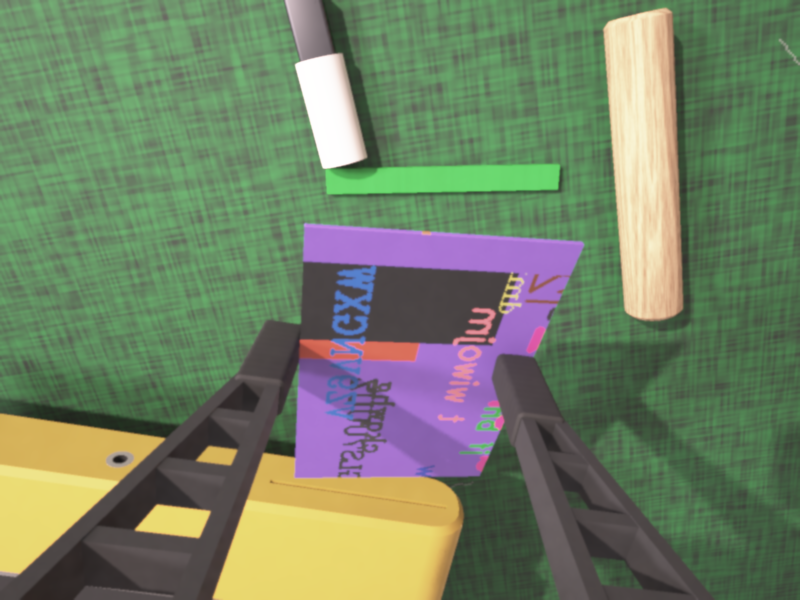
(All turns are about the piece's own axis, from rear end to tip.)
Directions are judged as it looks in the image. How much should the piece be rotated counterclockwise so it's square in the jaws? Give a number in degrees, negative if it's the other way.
-8.5

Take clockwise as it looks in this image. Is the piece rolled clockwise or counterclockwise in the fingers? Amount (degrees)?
8.5° counterclockwise

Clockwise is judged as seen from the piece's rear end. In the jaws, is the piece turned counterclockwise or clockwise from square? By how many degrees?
8.5° counterclockwise

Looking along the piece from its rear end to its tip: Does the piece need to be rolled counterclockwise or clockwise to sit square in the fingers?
Clockwise

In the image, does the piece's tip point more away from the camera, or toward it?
Away
